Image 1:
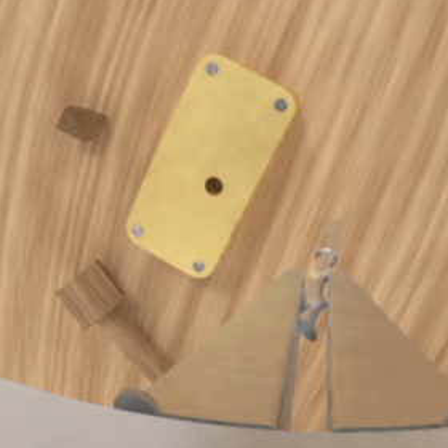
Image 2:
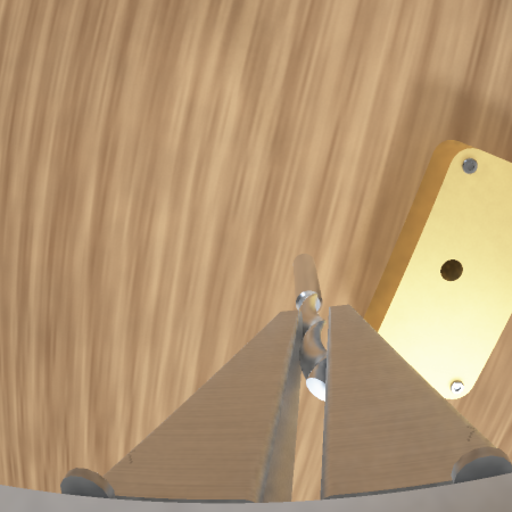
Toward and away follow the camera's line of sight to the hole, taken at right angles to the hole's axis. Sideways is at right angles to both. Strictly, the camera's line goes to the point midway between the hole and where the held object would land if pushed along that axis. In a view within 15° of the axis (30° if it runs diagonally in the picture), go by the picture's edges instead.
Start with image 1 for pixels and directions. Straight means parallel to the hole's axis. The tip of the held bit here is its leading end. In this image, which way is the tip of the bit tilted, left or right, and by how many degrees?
Right, 5 degrees
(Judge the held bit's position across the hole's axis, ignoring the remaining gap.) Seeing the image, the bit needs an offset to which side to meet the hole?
The left
